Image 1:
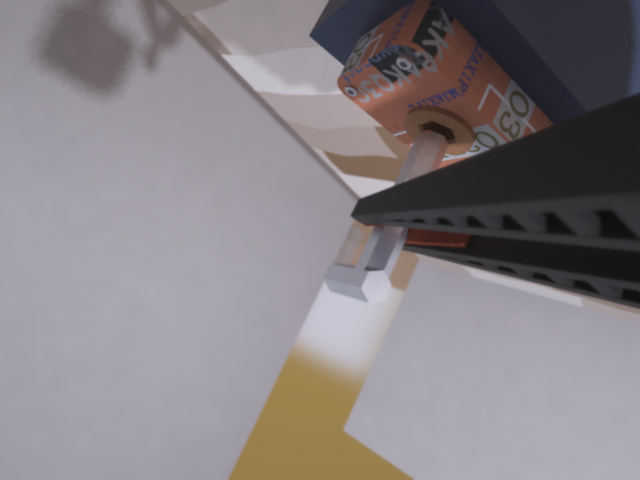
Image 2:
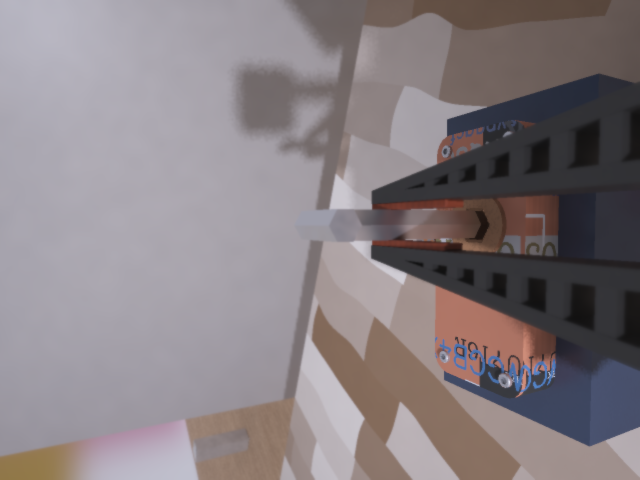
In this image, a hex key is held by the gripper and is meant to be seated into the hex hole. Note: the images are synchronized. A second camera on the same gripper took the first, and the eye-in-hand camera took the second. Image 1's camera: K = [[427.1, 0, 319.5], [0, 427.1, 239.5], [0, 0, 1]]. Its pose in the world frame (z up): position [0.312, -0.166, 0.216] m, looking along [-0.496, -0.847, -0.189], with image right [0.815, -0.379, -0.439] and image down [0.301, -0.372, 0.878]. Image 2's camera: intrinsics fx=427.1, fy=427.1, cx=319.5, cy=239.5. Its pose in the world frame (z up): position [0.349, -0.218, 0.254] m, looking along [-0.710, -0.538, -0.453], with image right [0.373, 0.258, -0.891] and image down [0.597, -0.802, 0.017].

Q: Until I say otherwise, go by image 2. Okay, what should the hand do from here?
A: It's lined up and straight, so push it straight in.

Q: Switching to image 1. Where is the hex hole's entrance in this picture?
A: [437, 133]

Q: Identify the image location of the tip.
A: [434, 137]

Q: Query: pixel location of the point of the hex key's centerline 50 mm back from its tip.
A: [364, 289]

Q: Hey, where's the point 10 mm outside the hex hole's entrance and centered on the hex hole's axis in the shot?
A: [424, 162]

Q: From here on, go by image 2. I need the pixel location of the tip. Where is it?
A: [470, 224]

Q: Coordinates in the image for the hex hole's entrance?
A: [474, 225]

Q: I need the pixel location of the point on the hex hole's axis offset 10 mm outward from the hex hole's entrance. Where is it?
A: [450, 225]

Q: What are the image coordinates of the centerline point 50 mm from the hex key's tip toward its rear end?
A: [331, 225]

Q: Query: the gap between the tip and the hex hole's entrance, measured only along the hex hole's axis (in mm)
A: 1.7 mm

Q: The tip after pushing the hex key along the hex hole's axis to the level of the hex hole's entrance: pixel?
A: [474, 224]

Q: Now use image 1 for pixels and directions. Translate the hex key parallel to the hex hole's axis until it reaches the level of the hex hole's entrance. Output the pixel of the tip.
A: [436, 133]
